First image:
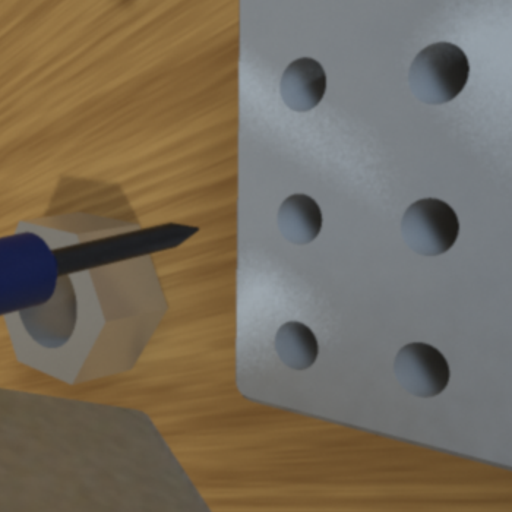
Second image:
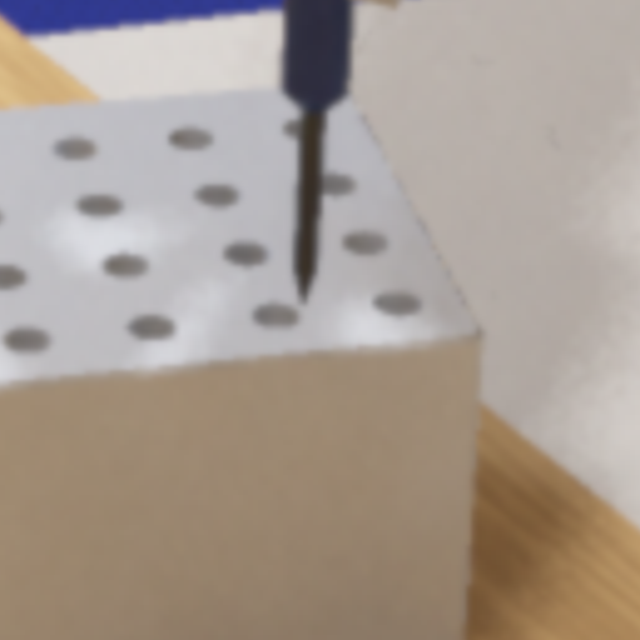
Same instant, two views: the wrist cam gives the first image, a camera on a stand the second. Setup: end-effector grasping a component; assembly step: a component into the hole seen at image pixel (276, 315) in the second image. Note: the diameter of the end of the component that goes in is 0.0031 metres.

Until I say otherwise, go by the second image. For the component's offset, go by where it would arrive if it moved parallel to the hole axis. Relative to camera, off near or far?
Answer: Near

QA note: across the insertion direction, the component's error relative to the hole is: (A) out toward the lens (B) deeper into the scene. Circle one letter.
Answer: A

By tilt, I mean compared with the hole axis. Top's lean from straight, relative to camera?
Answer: 3° away from the camera.

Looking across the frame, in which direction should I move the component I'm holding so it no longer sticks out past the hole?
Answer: To the left.

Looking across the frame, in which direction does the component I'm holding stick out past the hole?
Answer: To the right.

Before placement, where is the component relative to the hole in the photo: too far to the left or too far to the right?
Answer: It's too far to the right.
